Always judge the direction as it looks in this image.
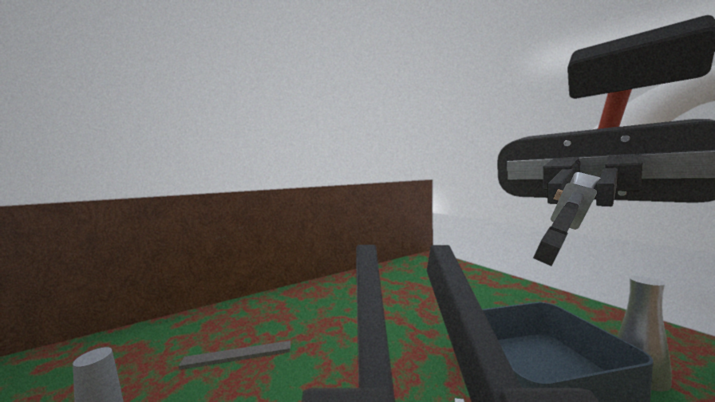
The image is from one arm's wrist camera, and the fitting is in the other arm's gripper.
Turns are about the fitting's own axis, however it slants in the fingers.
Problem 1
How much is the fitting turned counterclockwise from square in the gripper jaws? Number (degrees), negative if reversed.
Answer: -19
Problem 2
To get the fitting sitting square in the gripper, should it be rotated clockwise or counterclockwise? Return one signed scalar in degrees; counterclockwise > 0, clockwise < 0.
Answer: 19
